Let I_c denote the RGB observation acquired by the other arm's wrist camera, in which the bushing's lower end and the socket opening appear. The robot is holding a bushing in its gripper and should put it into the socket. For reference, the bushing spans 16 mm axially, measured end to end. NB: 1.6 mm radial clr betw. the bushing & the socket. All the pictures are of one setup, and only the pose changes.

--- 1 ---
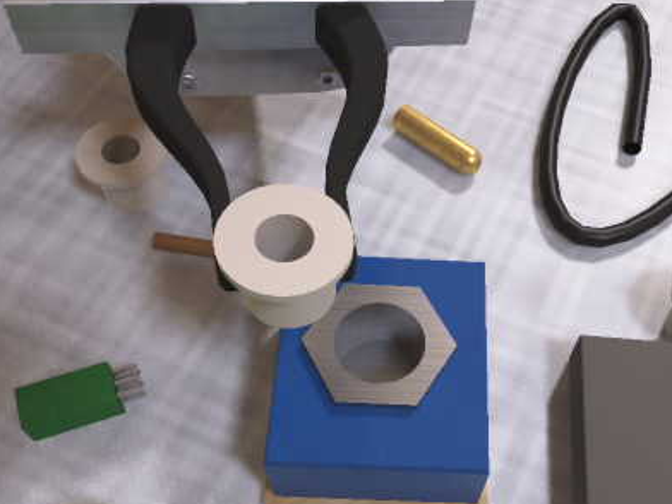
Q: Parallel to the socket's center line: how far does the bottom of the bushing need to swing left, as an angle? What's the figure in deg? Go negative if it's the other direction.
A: -2

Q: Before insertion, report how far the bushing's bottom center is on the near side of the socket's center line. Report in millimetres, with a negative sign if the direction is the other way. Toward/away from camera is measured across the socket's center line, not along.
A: 1

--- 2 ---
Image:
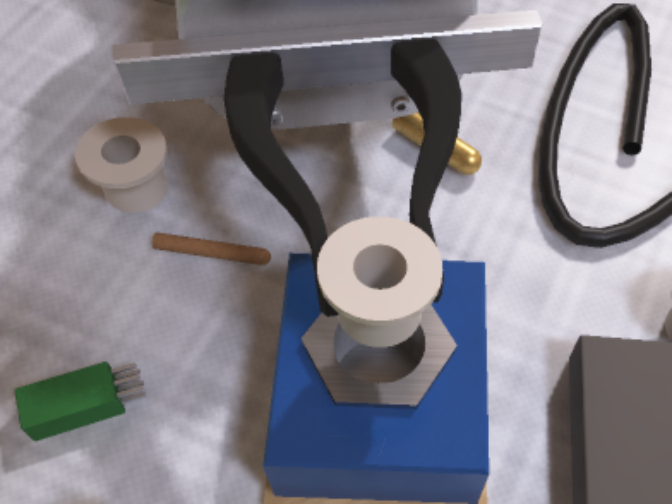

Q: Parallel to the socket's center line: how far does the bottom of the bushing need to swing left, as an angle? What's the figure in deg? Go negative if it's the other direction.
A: 0

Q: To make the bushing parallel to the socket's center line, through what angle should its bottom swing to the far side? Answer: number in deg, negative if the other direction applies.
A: 0

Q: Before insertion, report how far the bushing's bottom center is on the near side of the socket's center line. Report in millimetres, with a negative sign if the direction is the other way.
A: 0
